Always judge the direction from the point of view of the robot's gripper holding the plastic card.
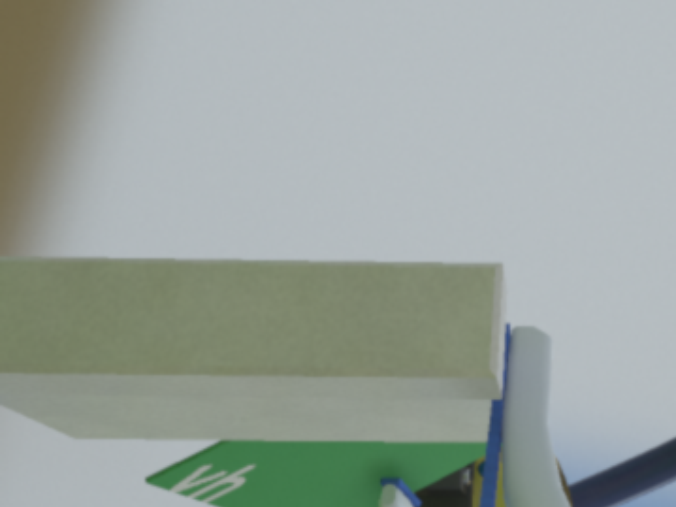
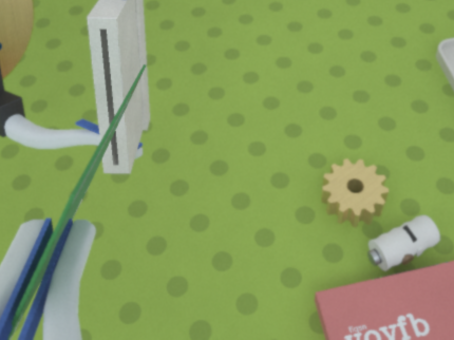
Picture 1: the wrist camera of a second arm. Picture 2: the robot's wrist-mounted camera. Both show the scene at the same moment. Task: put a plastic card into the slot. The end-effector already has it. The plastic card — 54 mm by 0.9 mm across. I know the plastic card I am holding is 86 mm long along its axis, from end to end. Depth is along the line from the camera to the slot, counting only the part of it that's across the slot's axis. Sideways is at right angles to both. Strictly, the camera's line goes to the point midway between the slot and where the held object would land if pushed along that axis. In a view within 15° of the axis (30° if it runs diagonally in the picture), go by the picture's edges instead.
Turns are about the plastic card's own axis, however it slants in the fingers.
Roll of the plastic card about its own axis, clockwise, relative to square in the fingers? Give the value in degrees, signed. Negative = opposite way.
26
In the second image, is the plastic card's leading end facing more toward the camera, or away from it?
Away
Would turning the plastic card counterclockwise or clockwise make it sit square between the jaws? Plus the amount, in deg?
26° counterclockwise
